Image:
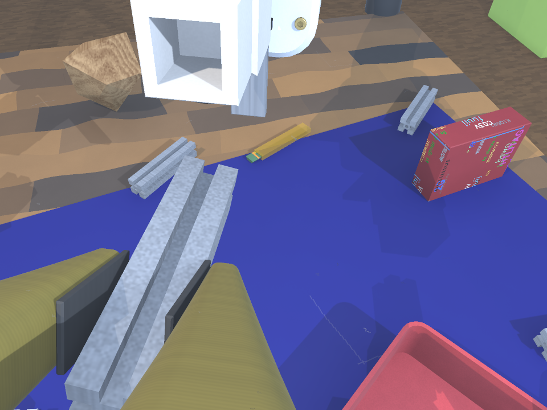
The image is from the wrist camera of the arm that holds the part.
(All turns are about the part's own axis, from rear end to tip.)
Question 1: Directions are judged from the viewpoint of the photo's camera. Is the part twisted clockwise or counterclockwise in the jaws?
clockwise

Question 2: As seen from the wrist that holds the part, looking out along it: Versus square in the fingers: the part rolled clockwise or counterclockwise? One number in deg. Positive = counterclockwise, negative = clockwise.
-10

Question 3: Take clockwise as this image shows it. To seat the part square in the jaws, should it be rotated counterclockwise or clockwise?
counterclockwise

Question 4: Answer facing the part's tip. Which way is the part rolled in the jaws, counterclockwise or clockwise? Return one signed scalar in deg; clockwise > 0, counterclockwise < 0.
-10
